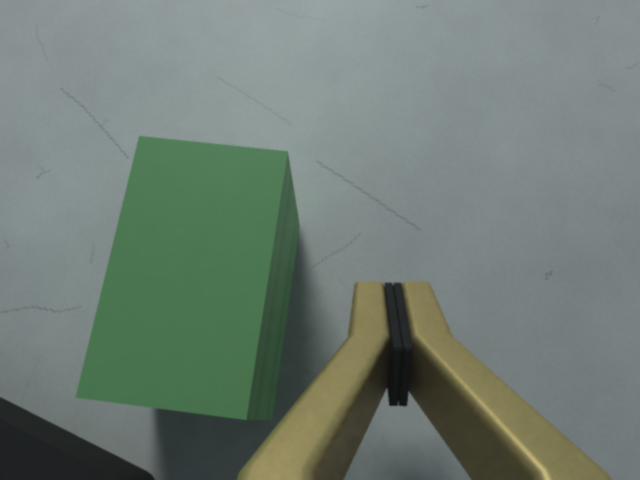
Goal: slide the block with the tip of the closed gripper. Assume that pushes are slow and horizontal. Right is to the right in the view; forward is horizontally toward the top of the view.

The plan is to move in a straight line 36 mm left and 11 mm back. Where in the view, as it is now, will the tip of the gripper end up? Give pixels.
[236, 357]

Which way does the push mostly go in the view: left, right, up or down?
left

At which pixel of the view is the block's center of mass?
[212, 292]

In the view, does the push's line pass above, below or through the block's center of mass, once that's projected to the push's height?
Below it

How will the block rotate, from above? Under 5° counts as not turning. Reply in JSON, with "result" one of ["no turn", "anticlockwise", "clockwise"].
{"result": "clockwise"}
